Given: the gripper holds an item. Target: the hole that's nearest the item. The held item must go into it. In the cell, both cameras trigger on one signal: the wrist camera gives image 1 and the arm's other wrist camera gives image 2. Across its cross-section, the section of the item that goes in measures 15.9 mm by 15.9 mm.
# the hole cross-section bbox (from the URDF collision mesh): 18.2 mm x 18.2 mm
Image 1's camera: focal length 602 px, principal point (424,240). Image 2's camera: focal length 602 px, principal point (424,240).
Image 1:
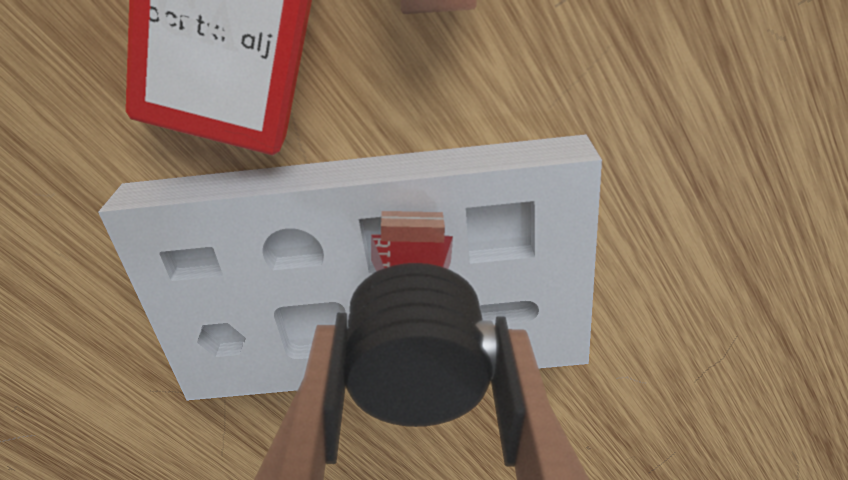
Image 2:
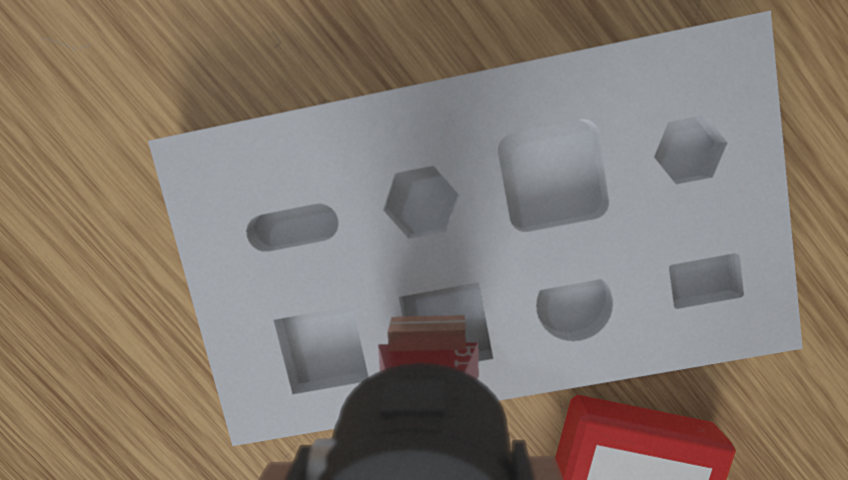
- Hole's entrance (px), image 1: (396,243)
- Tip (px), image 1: (411,236)
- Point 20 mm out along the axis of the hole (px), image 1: (395,288)
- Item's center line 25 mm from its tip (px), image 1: (413,289)
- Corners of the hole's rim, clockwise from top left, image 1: (358,218), (426,212), (432,267), (368,273)
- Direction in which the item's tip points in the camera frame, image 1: [-0.04, -0.50, 0.87]
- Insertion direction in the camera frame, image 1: [-0.02, -0.55, 0.83]
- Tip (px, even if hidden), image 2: (429,348)
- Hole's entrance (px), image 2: (446,328)
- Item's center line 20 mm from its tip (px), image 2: (425,392)
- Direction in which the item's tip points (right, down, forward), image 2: [0.05, -0.24, 0.97]
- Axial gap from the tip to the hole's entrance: 2.1 mm
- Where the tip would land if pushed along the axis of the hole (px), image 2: (429,344)
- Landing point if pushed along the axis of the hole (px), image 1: (411,232)

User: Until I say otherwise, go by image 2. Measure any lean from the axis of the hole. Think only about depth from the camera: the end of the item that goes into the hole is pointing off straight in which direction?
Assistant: Toward the camera

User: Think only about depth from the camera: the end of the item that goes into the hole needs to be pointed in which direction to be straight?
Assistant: Away from the camera

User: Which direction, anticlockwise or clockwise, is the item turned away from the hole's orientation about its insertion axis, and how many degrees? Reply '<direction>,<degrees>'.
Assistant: clockwise,9

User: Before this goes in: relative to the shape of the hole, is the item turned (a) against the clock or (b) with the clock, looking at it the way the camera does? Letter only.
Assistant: b

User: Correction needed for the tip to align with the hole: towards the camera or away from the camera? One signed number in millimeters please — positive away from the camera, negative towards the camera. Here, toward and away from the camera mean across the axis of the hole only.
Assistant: -4.1

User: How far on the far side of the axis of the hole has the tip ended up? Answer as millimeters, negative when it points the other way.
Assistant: 4.1

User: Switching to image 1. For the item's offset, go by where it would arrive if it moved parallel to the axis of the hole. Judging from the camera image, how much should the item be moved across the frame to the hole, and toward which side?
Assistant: 3.9 mm toward the left
